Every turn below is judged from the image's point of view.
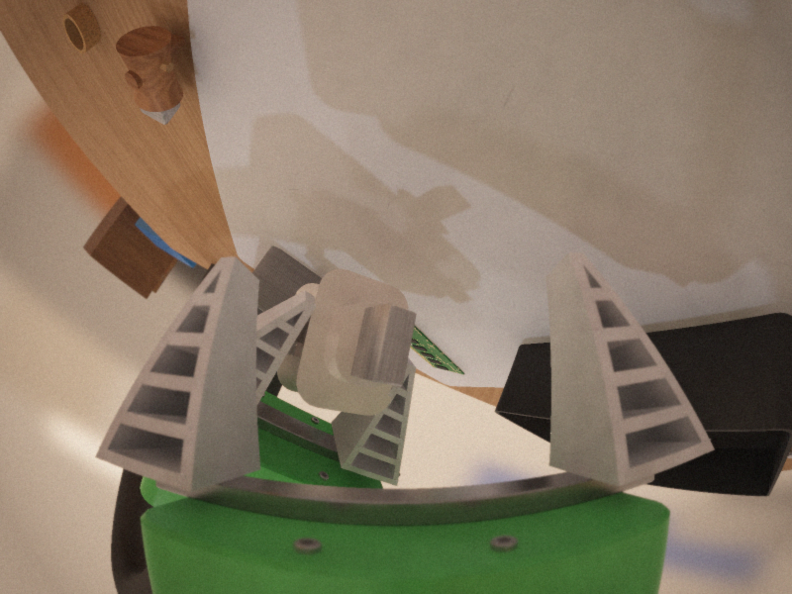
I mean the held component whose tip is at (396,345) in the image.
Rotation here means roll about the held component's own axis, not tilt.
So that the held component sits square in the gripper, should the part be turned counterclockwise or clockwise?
Clockwise
